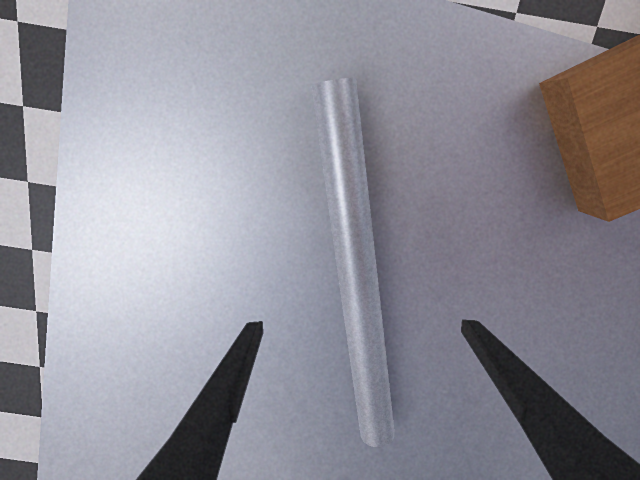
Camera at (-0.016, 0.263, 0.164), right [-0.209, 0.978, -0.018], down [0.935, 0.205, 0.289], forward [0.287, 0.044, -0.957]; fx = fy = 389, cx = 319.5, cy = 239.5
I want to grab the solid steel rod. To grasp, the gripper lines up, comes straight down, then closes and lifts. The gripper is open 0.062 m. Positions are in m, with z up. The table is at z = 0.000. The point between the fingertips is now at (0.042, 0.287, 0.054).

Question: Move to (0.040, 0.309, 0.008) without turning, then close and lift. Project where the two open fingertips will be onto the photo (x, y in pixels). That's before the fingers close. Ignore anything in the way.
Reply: (331, 280) and (476, 279)

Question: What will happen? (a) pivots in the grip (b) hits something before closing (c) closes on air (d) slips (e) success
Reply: e
